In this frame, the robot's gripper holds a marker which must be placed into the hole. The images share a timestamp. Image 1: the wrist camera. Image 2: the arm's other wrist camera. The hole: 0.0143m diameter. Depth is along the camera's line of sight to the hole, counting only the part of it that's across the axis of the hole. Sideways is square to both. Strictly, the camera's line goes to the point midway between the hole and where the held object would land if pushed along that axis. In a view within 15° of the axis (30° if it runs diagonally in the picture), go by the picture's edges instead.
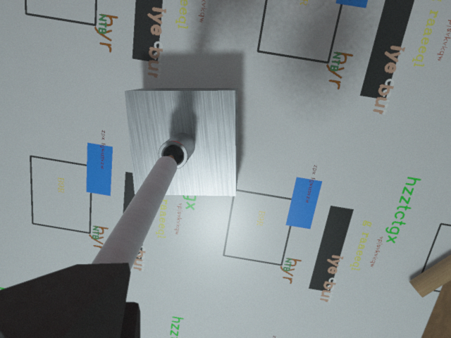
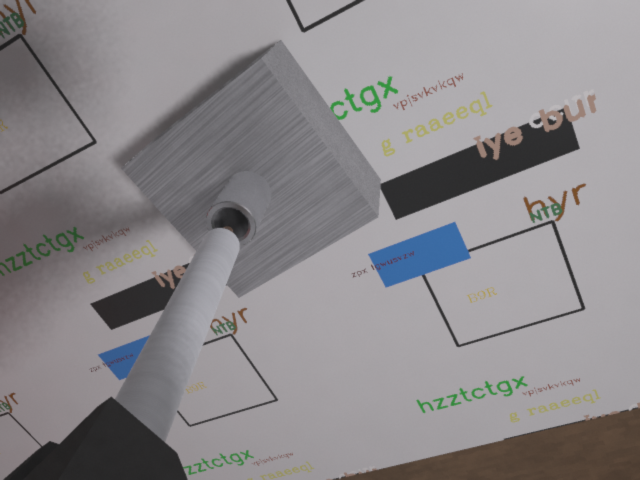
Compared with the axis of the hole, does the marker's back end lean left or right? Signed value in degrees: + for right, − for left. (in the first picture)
1

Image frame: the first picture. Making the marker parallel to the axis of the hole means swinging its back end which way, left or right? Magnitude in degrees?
1° left

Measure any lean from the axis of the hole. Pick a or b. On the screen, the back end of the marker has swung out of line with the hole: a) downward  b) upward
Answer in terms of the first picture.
a
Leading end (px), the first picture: [172, 155]
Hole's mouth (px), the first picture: [172, 155]
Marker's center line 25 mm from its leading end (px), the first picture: [164, 170]
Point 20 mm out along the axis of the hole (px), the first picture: [165, 163]
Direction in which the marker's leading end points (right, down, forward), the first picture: [0.03, -0.40, 0.91]
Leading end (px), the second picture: [229, 226]
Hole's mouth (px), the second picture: [230, 224]
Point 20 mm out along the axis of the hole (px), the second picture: [216, 249]
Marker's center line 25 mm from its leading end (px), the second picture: [217, 253]
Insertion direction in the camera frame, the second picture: [0.12, -0.49, 0.87]
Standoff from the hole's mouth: 1.5 mm
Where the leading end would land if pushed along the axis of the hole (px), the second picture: [230, 225]
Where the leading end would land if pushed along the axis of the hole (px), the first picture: [172, 155]
